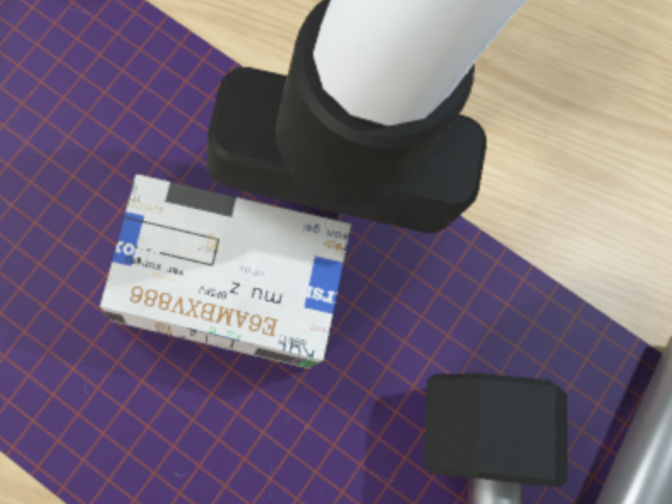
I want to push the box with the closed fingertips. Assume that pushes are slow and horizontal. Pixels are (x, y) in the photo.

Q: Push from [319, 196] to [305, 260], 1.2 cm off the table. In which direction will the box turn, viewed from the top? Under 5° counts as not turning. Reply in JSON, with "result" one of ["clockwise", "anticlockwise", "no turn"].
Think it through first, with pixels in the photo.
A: In the photo, it goes mostly down.
The center of mass is at [225, 274].
The push's line passes right of the center of mass.
Pushing down, right of the center of mass, turns it clockwise.
Answer: {"result": "clockwise"}
